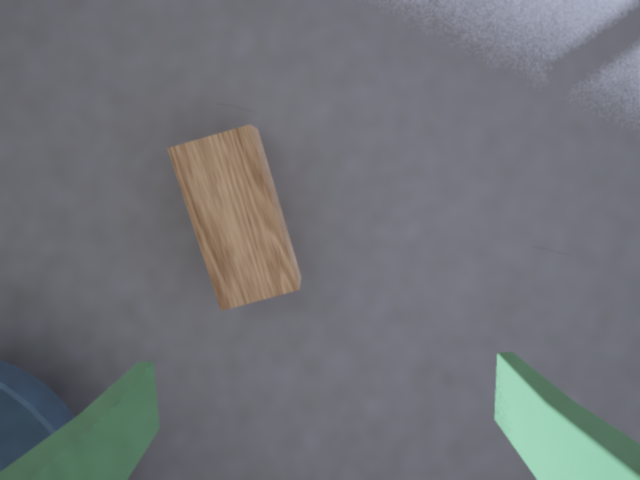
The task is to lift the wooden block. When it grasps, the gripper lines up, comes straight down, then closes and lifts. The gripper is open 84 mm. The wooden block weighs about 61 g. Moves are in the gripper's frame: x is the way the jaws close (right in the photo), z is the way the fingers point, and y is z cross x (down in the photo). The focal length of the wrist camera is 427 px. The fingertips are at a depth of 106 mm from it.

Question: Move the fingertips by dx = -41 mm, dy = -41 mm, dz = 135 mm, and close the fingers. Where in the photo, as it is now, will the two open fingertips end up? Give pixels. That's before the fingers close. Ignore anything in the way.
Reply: (167, 198) and (321, 194)

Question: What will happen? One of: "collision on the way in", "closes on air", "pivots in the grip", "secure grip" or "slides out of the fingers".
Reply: secure grip

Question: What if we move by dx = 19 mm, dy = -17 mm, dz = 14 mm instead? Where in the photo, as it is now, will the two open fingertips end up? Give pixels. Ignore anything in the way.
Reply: (239, 308) and (546, 300)

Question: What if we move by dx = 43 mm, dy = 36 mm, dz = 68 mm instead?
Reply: (327, 387) and (527, 382)

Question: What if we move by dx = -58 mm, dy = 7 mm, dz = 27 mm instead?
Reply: (7, 376) and (275, 369)

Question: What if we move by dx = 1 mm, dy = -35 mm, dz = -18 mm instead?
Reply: (111, 278) and (549, 266)

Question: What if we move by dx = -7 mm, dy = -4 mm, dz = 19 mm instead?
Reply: (155, 350) and (445, 343)

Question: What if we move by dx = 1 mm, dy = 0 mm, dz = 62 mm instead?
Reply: (218, 313) and (434, 307)
